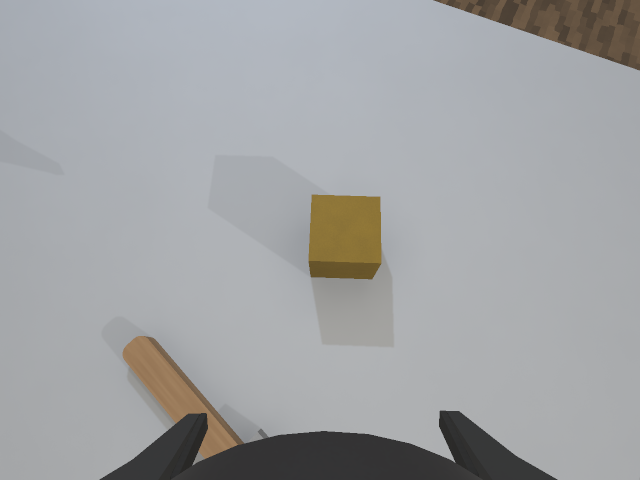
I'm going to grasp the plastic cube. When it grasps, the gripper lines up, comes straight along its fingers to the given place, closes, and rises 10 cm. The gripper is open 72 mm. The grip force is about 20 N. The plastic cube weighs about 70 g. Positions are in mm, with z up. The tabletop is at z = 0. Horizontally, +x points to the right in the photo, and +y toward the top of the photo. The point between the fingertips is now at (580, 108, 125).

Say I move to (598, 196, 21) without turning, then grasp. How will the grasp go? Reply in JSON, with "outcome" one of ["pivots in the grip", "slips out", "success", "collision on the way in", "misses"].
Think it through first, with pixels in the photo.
Open fingertips: (294, 248) and (405, 246)
Their height above the table: 21 mm
Way in: clear.
The fingers overlap it by 26 mm from their tips.
Width at the pads: 42 mm
Once gripped, the pads press on it head-on.
Weight: about 70 g
Center of mass: (343, 239)
The pads can hold that.
Answer: {"outcome": "success"}

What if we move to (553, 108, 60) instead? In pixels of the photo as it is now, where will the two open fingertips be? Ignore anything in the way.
(191, 401) and (341, 399)

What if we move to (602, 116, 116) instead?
(279, 390) and (491, 388)

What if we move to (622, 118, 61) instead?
(335, 378) and (484, 376)

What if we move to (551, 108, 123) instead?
(117, 419) and (344, 416)

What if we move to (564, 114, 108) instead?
(179, 393) and (378, 390)

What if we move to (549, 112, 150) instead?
(56, 414) and (342, 411)

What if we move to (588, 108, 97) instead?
(247, 410) and (436, 408)
